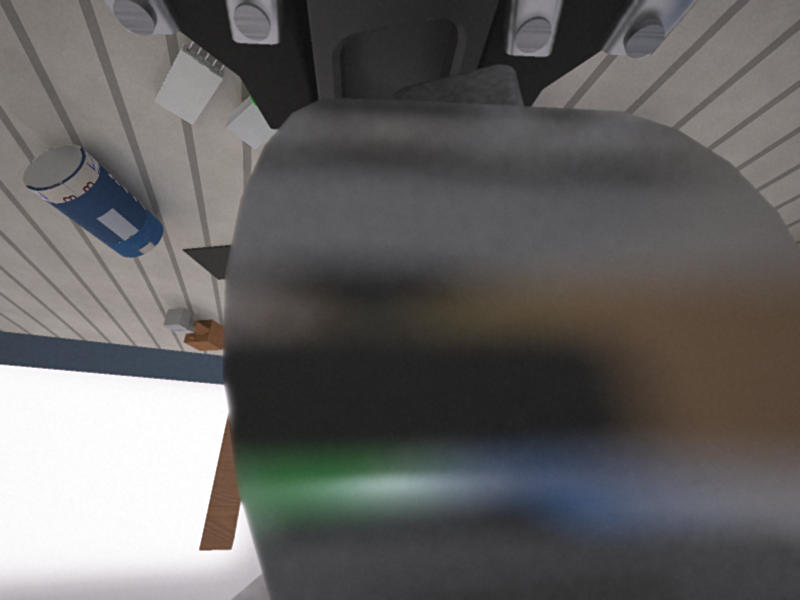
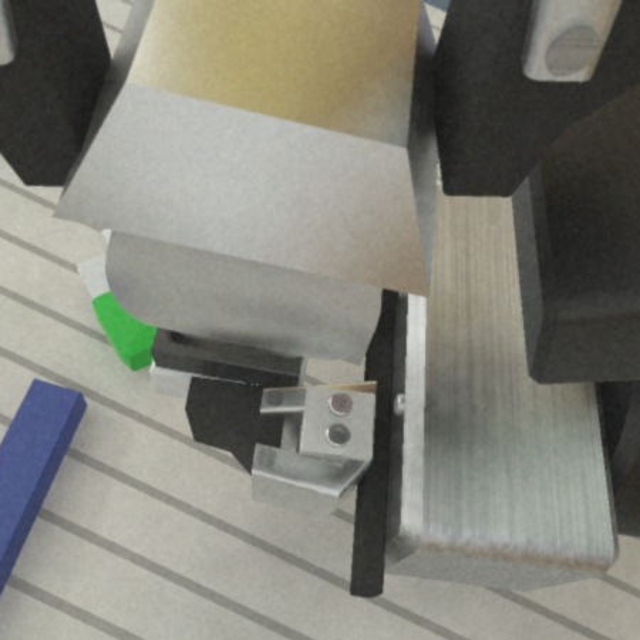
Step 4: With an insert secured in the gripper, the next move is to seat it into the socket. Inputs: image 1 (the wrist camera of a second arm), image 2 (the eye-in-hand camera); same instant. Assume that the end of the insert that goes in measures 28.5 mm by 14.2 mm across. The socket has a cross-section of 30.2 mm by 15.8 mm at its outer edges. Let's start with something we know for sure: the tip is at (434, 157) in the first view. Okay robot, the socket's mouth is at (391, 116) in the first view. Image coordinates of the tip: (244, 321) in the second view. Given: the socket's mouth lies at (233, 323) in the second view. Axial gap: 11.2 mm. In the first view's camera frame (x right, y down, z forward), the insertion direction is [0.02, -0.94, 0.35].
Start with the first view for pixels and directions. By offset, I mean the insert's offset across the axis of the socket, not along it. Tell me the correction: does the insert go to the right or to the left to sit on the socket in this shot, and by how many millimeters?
To the left, 7 millimeters
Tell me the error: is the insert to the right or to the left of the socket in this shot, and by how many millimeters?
To the right, 7 millimeters
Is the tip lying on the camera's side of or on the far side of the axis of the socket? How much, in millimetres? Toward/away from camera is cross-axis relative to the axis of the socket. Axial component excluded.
Camera's side, 3 mm
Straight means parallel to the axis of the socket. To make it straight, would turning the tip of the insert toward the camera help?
Yes
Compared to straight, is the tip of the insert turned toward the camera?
No
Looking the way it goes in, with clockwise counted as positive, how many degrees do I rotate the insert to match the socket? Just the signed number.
+2
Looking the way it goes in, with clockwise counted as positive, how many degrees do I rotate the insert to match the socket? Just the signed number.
+2
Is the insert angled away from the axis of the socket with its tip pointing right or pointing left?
Left
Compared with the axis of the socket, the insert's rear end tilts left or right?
Right
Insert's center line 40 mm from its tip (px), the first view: (460, 466)
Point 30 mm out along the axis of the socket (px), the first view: (386, 289)
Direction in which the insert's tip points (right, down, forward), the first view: [-0.02, -0.90, 0.43]
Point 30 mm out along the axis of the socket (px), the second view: (229, 240)
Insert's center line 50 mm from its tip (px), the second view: (271, 138)
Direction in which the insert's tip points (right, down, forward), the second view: [-0.14, 0.33, 0.93]
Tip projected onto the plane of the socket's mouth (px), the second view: (245, 346)
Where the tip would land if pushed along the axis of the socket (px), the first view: (433, 98)
